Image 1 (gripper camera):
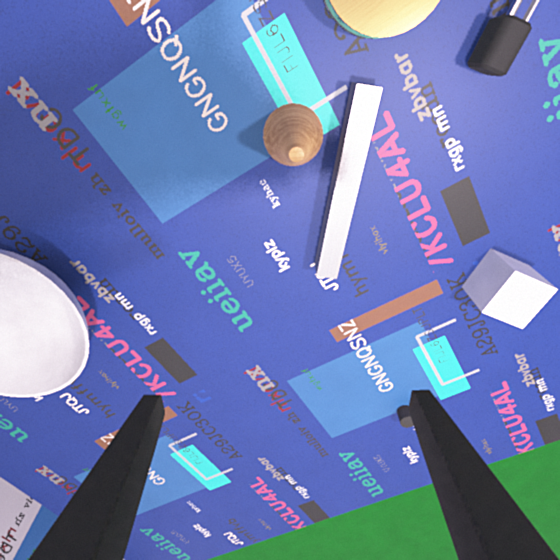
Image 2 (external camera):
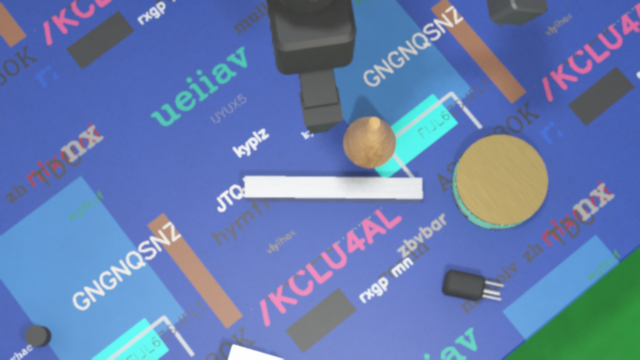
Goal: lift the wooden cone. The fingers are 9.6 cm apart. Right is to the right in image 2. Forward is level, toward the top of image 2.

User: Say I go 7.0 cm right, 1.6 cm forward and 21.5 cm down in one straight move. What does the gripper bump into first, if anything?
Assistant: Nothing
